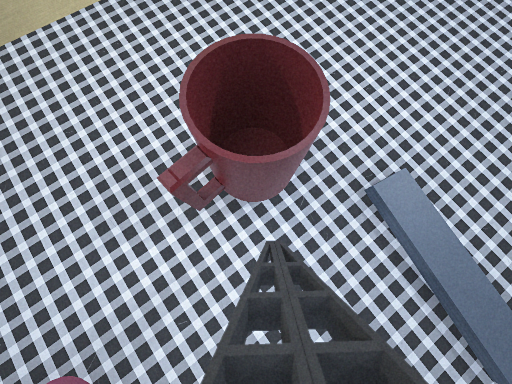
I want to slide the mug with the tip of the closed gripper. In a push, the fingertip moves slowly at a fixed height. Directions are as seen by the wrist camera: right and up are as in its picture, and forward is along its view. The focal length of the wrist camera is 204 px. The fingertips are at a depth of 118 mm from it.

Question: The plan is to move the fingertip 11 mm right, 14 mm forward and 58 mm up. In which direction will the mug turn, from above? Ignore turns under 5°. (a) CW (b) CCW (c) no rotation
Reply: b

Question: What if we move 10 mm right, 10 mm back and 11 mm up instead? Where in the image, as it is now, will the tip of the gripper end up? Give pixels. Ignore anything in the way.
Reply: (293, 227)

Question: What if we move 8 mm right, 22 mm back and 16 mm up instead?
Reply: (294, 220)

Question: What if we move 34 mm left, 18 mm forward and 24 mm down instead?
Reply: (220, 273)
